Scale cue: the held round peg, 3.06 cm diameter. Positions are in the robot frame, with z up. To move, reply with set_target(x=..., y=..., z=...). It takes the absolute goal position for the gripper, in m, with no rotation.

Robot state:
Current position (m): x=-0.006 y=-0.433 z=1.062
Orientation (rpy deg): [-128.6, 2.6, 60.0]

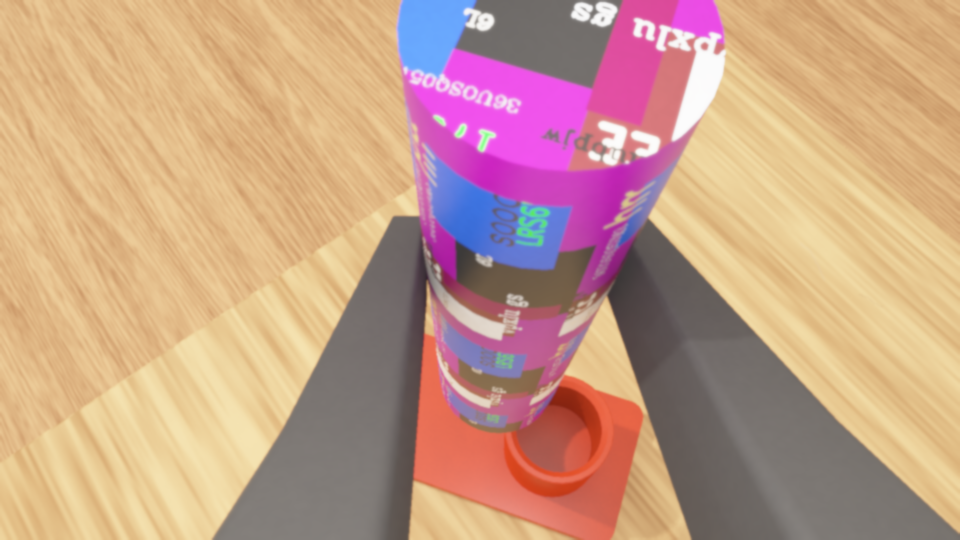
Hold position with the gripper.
set_target(x=-0.006, y=-0.433, z=1.062)
